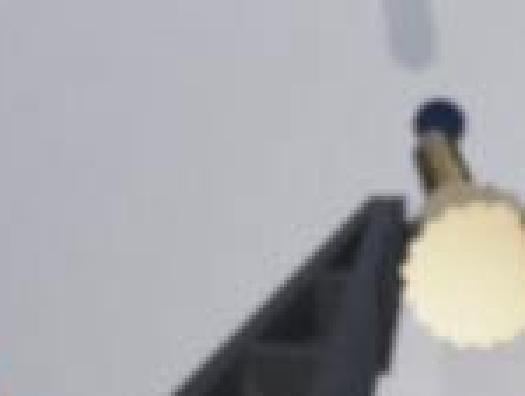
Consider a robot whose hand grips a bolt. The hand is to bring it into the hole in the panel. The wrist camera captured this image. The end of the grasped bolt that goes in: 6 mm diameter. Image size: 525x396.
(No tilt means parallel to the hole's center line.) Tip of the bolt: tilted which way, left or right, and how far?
8.8° to the left
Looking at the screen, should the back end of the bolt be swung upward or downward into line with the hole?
upward
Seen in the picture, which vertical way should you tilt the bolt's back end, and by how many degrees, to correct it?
Up, 5.6°
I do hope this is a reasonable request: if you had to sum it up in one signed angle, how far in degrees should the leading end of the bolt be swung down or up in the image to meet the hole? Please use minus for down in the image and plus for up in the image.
-5.6°
